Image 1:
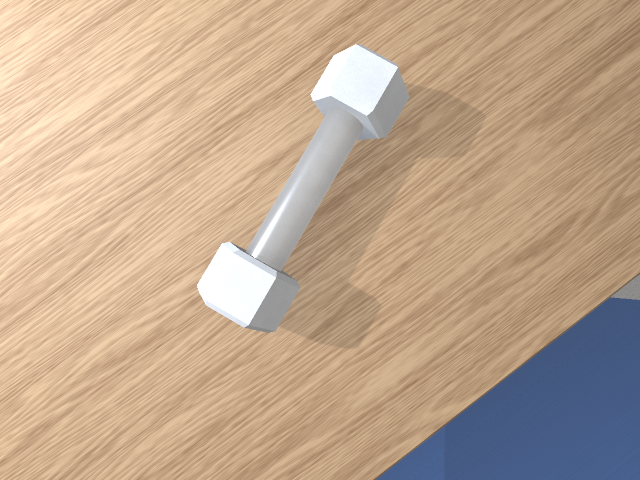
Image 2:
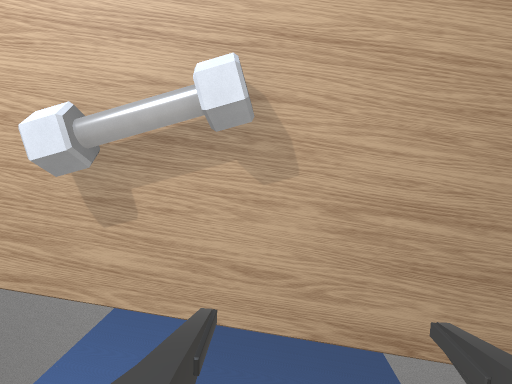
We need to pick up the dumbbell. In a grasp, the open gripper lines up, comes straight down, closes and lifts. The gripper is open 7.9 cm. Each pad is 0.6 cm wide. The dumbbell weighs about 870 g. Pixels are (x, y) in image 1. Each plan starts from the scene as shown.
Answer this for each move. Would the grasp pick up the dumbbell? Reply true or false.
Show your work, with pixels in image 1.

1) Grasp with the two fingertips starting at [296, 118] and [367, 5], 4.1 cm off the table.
Way in: clear.
Between the pads: nothing. They close 0.2 cm to the side of it.
Answer: false

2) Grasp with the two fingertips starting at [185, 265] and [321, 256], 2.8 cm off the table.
Way in: clear.
The fingers overlap it by 1.9 cm from their tips.
They meet a corner or a slope.
That's too steep for friction to hold.
Answer: false
